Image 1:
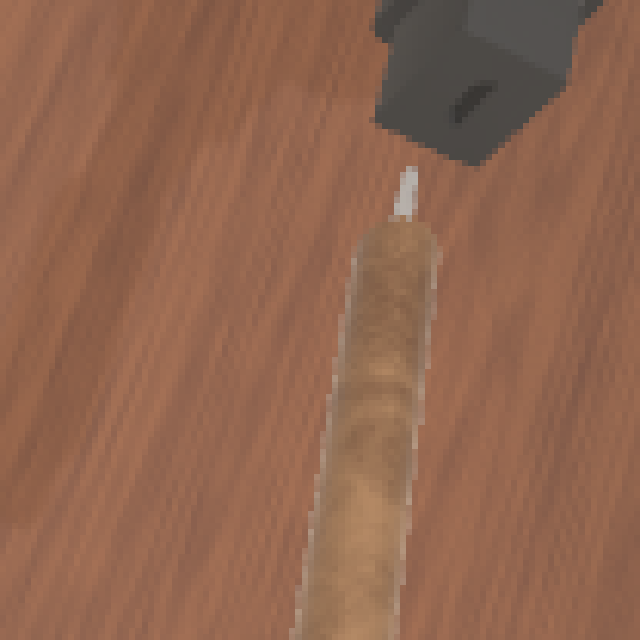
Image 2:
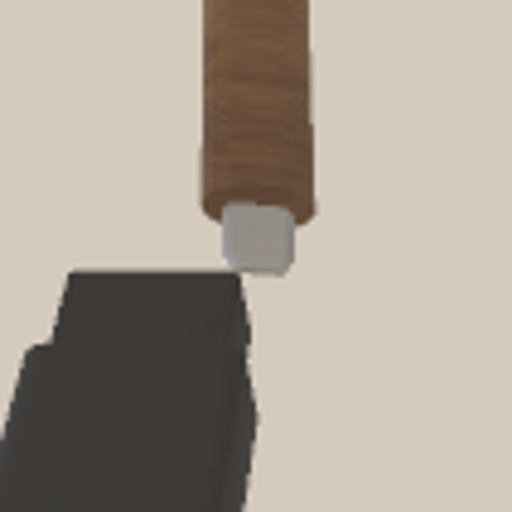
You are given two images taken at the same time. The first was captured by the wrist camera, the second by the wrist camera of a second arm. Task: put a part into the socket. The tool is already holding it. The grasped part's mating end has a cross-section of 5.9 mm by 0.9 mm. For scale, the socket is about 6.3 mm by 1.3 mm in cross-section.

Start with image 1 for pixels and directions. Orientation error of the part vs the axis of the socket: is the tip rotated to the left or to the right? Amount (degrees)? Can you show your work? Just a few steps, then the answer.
Tip at [405, 183]
30 mm back along its center line: [354, 559]
If it were straight, that would be at [314, 582]
The difference has a component of 34.9 px to the right
At about 16.98 px/mm, that's 34.9 / 16.98 = 2.1 mm
Its tail end leans asin(2.1 / 30) = 4° that way, so its tip points to the left
Answer: 4° left

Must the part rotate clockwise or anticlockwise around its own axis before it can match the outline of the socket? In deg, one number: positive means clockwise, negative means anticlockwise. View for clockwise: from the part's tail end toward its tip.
17

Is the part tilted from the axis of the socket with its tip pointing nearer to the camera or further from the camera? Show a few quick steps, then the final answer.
Tip at [405, 183]
30 mm back along its center line: [354, 559]
If it were straight, that would be at [314, 582]
The difference has a component of 24.8 px nearer to the camera
At about 6.94 px/mm, that's 24.8 / 6.94 = 3.6 mm
Its tail end leans asin(3.6 / 30) = 7° that way, so its tip points further from the camera
Answer: further

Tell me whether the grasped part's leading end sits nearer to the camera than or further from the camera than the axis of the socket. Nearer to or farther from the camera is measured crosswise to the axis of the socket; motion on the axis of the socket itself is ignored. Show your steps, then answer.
Image 1: tip at [405, 183], socket at [469, 102]
Image 2: tip at [259, 272], socket at [161, 304]
Let g be the gap along the axis, d the offset away from image 1's camera, and s the offset to the right in image 1
s ≈ -2.9 mm
In image 1 it looks 6.3 mm out along the axis: 0.81 g + 0.59 d + 0.01 s = 6.3
In image 2 it looks 6.9 mm across the axis (right is positive): 1.0 d - 0.08 s = 6.9
Solving: g = 3.0 mm, d = 6.7 mm
Answer: further

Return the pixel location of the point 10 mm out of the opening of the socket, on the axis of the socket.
[442, 224]

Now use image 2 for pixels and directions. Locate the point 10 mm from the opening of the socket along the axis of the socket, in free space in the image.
[181, 208]

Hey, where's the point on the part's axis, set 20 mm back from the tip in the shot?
[257, 99]

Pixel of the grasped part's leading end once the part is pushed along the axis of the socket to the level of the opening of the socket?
[254, 301]

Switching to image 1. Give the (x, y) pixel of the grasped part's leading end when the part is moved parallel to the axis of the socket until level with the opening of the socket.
[413, 148]

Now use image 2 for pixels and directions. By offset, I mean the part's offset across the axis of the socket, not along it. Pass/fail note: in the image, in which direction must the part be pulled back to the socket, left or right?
Left

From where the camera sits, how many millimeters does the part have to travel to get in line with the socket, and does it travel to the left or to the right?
7.0 mm, to the left

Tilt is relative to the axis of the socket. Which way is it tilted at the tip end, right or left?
right

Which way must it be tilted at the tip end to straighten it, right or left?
left
